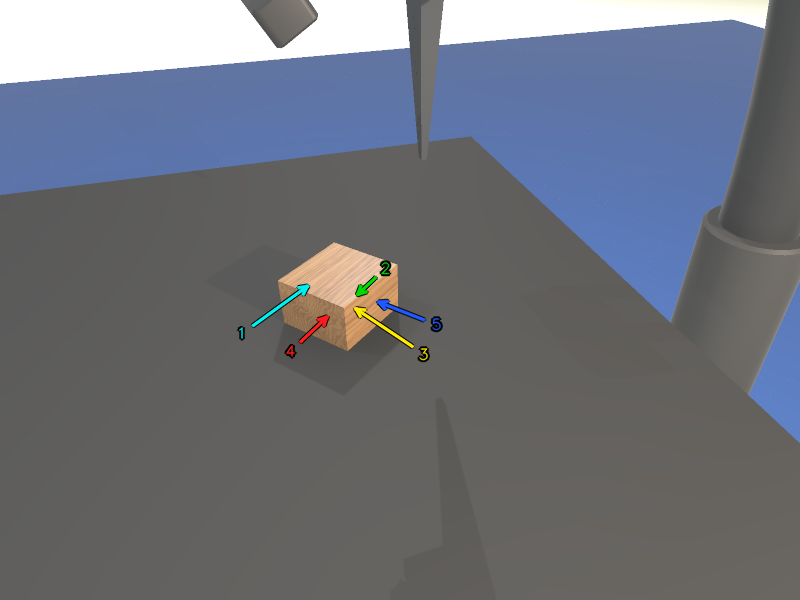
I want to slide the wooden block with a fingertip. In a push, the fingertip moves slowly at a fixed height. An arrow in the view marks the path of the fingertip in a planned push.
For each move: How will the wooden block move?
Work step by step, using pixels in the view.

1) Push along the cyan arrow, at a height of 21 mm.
Center of mass: [340, 293]
Path: [253, 325] to [307, 286]
Looking along the push, its line passes 25 mm left of the center of mass.
Pushing on the left turns it clockwise.
Answer: It slides, and turns clockwise by about 25° (seen from above).
